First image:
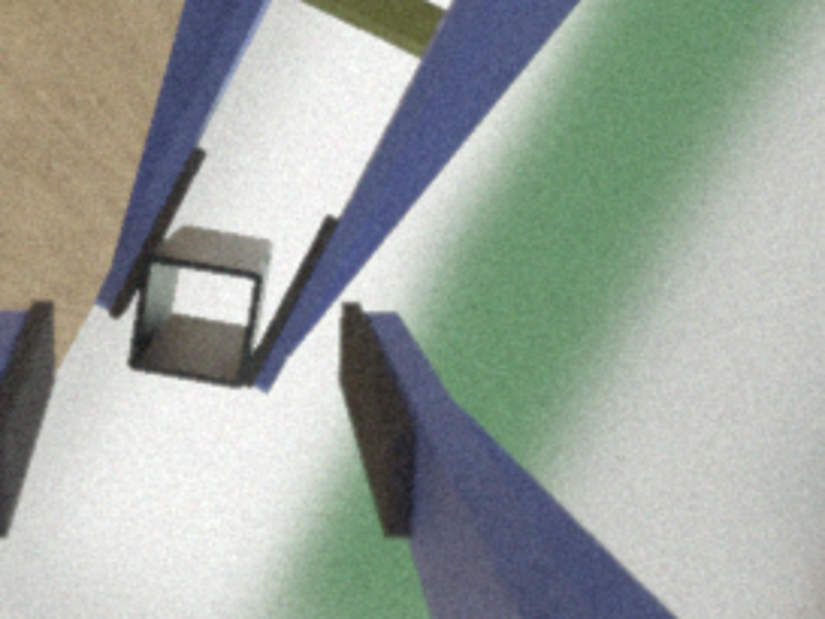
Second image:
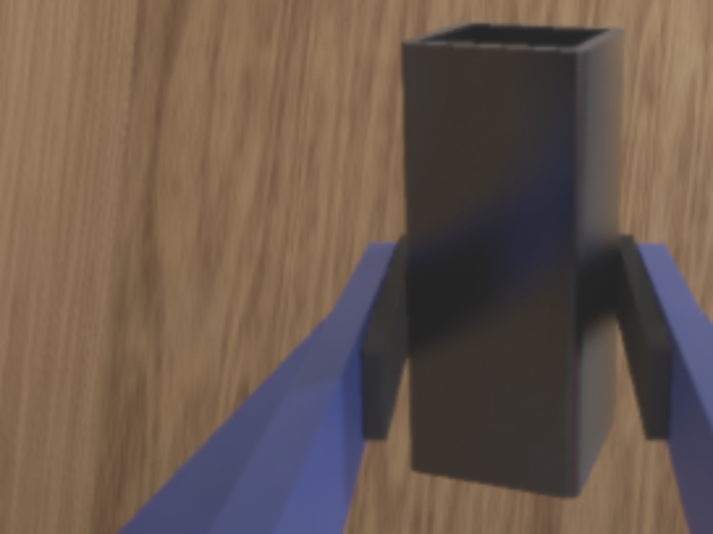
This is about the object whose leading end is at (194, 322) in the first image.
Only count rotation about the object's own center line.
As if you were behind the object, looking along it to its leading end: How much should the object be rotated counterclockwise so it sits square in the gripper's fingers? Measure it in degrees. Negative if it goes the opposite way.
18

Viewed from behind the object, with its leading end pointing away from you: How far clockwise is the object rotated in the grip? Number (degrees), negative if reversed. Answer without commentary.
18

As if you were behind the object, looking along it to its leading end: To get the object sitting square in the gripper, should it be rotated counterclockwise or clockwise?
counterclockwise

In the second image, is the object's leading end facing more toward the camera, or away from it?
away

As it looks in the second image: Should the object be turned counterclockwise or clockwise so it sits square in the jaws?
counterclockwise
